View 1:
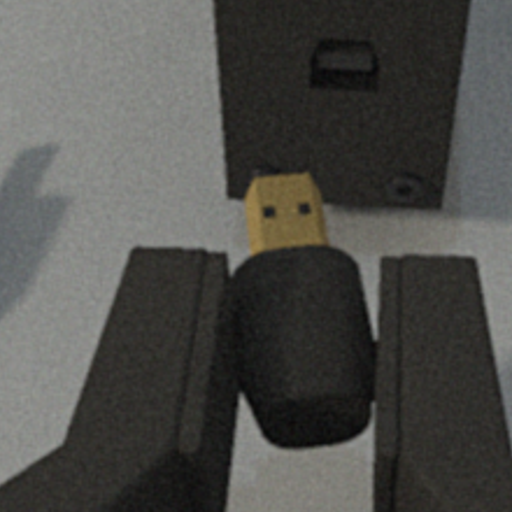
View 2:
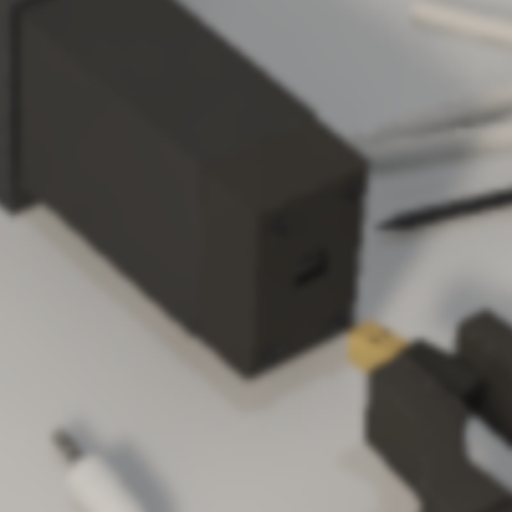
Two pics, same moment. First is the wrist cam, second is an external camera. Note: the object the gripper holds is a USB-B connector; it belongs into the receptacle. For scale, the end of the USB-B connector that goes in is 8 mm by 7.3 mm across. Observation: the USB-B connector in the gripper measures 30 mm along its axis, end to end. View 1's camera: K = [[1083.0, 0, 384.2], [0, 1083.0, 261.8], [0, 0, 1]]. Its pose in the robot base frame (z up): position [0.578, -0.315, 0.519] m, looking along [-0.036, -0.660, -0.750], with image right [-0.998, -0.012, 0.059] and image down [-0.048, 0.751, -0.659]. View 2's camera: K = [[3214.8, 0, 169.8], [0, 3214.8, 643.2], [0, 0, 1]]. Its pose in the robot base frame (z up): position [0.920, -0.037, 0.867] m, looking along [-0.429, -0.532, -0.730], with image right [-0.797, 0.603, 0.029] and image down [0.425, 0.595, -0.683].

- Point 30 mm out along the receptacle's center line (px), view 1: (333, 252)
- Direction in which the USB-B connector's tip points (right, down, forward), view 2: [-0.73, -0.46, 0.51]

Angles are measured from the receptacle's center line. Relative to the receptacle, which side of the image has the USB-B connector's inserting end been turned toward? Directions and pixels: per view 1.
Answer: Left

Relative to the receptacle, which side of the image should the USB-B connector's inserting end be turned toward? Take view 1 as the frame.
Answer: Right
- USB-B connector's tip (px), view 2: (359, 339)
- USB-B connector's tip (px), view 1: (282, 200)
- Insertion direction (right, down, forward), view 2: [-0.60, -0.59, 0.53]

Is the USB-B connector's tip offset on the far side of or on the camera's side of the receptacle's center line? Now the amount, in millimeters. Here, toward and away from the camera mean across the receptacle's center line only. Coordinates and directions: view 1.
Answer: Far side, 1.0 mm

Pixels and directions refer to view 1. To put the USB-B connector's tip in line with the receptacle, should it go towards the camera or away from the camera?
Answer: Towards
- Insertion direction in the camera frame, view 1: [0.01, -0.75, 0.66]
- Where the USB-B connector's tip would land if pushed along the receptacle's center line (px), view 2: (290, 279)
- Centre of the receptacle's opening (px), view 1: (344, 65)
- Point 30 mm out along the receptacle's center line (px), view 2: (405, 346)
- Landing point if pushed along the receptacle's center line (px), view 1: (296, 67)
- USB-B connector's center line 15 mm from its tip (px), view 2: (416, 369)
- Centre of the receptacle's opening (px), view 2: (311, 266)
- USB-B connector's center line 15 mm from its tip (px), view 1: (298, 302)
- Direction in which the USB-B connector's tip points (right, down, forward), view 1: [-0.17, -0.69, 0.70]

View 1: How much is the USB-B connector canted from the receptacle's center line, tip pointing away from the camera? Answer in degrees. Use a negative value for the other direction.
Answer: +5

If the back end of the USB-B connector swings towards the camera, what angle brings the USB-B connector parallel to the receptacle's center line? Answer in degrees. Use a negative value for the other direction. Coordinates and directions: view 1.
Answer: -5
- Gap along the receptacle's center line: 22.4 mm
